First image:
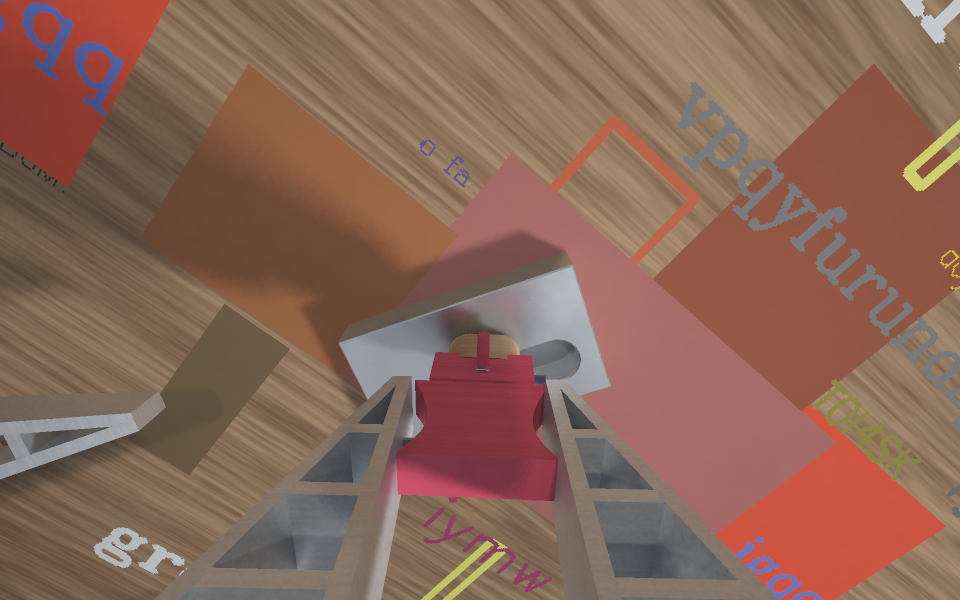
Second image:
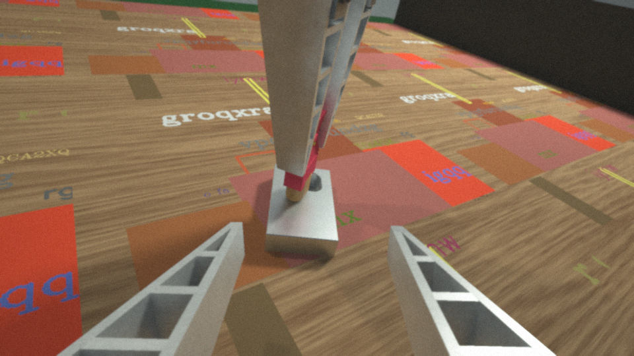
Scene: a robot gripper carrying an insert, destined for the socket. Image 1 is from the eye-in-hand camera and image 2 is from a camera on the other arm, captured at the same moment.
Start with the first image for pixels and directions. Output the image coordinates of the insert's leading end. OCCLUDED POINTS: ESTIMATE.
[484, 351]
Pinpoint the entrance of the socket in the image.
[542, 365]
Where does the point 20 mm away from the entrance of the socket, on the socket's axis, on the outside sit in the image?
[549, 398]
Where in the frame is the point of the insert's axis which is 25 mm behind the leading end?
[481, 394]
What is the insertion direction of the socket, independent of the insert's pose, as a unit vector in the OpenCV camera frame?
[0.01, -0.37, 0.93]
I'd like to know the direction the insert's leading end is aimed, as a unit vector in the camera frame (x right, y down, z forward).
[0.04, -0.38, 0.93]
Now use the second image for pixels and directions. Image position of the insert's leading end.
[297, 191]
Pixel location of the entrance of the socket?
[312, 181]
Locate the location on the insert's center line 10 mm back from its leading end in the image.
[299, 180]
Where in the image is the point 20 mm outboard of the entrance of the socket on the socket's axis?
[316, 159]
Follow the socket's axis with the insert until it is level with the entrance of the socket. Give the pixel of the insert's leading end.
[296, 192]
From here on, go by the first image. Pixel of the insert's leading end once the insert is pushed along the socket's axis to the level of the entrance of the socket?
[484, 350]
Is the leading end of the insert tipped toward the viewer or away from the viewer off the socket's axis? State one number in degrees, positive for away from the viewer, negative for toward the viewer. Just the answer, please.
0
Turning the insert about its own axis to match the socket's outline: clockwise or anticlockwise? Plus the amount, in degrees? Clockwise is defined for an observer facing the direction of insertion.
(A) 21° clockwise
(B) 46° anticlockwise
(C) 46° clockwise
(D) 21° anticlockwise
D
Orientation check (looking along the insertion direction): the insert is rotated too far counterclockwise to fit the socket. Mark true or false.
False
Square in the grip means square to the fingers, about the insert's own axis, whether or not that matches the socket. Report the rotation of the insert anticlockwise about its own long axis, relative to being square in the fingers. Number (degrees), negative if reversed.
0
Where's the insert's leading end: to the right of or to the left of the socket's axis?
left
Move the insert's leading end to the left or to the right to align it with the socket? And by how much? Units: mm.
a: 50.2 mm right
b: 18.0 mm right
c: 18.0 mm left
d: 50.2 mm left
b
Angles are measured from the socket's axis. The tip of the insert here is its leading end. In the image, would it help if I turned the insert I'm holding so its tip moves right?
No
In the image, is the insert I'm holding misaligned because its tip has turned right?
Yes
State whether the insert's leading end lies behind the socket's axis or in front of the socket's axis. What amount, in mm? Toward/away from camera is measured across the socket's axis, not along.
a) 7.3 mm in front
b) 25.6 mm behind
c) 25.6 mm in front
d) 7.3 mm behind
a
